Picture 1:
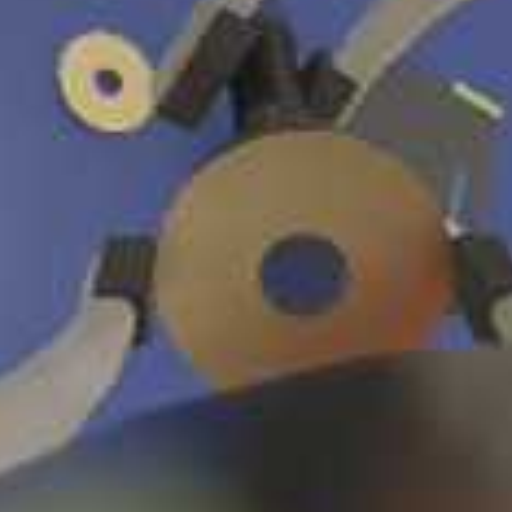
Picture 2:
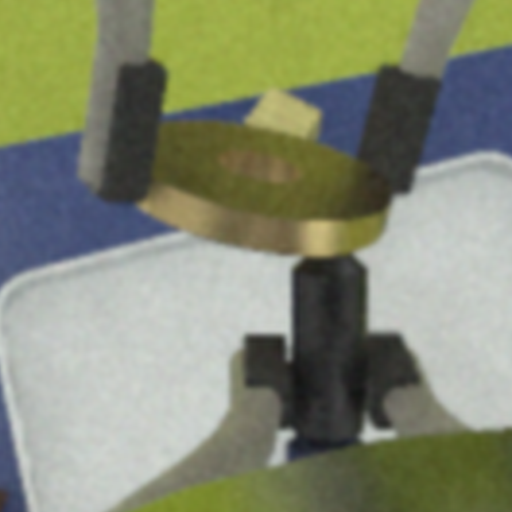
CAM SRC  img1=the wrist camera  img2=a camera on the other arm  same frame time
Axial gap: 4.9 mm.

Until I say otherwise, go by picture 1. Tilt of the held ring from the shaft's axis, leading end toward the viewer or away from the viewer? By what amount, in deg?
away, 17°

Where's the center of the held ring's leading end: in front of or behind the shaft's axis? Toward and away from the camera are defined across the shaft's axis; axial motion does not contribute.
behind
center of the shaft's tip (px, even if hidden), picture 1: (277,146)
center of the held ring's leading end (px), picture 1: (300,261)
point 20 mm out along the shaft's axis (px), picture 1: (299,250)
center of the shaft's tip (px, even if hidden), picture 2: (329,252)
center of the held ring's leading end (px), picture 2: (252,199)
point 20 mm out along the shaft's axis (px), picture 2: (332,77)
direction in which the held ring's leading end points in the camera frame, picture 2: [-0.18, 0.88, 0.44]
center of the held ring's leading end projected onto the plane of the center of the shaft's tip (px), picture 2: (252,238)
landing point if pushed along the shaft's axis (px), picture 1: (295,237)
